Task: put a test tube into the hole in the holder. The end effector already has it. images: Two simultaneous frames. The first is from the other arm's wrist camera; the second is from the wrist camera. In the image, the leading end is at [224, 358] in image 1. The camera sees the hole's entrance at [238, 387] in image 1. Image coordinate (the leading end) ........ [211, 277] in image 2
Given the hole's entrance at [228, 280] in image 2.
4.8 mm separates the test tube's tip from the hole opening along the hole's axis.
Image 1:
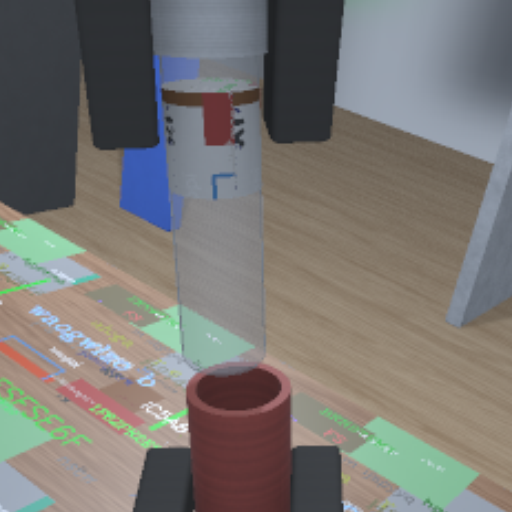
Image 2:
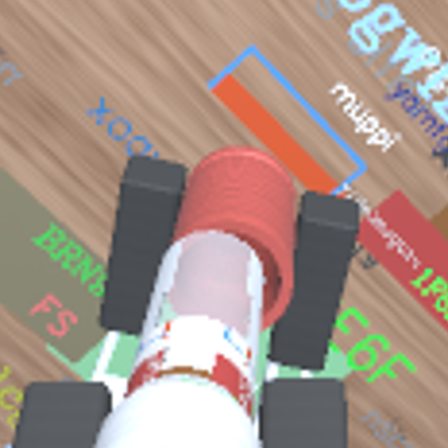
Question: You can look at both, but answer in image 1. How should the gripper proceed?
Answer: Tilt the test tube's rear end 2° closer to the camera, pivoting on its leading end. Move the test tube 2.3 mm right and 2.4 mm closer to the camera. Then slide it straight in.
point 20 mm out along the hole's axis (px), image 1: [234, 285]
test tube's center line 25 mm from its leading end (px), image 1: [217, 222]
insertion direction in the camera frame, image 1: [-0.01, 0.87, 0.49]
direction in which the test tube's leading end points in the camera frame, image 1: [-0.01, 0.89, 0.45]
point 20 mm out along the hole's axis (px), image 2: [219, 343]
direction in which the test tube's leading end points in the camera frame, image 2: [-0.01, -0.31, 0.95]
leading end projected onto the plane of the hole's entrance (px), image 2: [214, 264]
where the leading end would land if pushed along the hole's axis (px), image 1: [225, 381]
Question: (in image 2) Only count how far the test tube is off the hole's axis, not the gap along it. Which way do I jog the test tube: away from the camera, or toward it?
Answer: away
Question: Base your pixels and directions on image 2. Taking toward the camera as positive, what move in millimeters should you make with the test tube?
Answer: -2.2 mm
